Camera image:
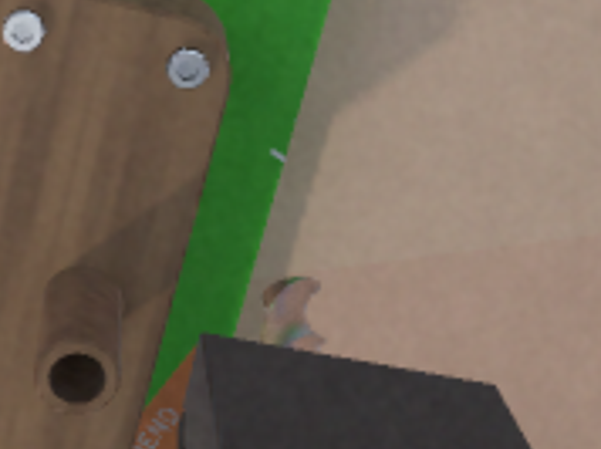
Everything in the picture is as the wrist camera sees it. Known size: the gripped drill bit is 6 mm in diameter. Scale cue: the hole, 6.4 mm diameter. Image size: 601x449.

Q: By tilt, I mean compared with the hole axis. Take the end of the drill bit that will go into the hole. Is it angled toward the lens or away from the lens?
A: Away from the lens
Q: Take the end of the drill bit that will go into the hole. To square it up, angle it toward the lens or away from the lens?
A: Toward the lens
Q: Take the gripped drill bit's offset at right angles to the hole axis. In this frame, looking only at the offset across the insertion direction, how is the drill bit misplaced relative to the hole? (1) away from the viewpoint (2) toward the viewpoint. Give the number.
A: 2
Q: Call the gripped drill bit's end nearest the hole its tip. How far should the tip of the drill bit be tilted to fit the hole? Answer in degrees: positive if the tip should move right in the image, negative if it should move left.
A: -4°
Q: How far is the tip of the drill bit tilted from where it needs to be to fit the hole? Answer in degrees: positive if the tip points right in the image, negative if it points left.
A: +4°
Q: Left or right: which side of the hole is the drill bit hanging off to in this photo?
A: right
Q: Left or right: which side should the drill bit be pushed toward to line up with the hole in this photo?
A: left
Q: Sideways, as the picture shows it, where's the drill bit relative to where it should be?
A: Too far right
